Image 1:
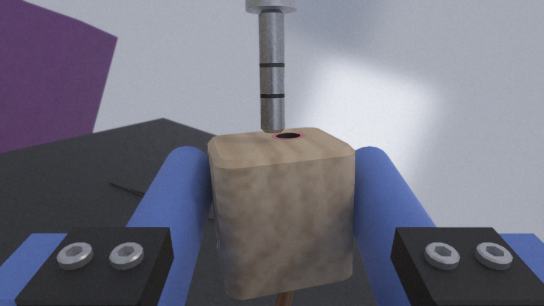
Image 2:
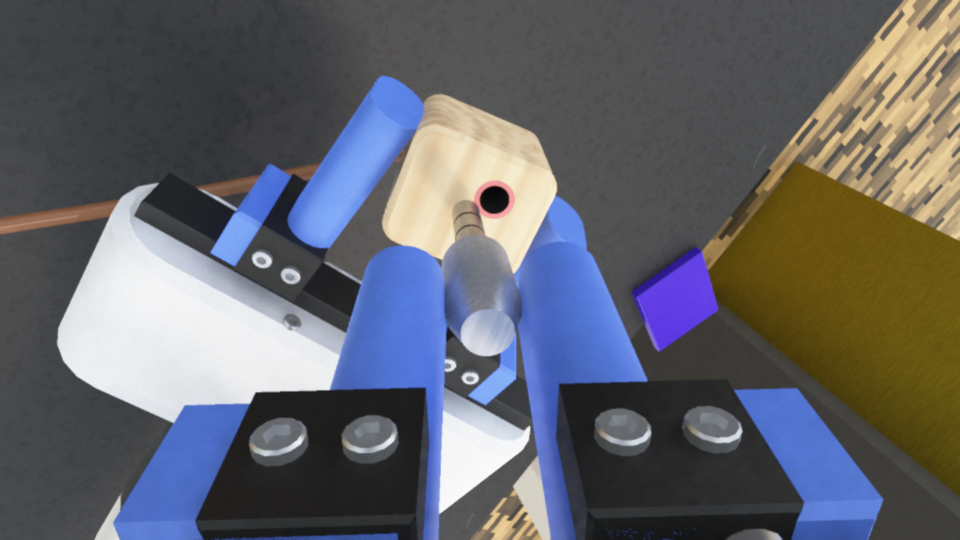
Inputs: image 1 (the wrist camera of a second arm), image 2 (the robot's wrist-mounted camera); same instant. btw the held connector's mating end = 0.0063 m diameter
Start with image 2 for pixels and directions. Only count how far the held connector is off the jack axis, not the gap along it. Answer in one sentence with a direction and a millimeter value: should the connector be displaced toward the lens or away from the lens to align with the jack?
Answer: It should be displaced 1.4 mm toward the lens.
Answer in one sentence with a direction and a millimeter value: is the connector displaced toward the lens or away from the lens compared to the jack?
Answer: It is displaced 1.4 mm away from the lens.
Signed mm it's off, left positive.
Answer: 6.8 mm
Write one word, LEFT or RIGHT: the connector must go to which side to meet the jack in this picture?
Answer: RIGHT
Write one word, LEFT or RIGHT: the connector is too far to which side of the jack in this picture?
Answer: LEFT
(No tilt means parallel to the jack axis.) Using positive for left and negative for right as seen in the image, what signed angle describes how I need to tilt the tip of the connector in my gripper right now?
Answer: -3°
